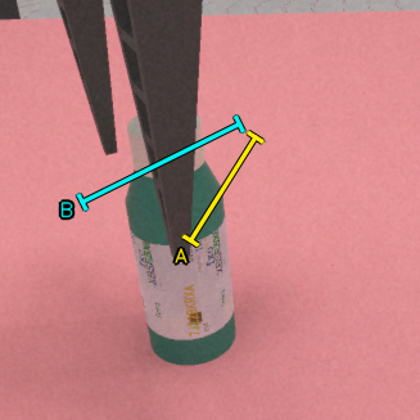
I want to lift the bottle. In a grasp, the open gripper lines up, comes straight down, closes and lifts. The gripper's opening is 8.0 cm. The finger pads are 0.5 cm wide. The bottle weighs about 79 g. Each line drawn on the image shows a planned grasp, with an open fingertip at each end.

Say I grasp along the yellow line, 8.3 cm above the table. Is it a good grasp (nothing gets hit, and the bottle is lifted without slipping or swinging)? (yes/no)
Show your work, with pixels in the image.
Open fingertips: (190, 240) and (255, 137)
Way in: clear.
Between the pads: nothing. They close 0.5 cm to the side of it.
Answer: no
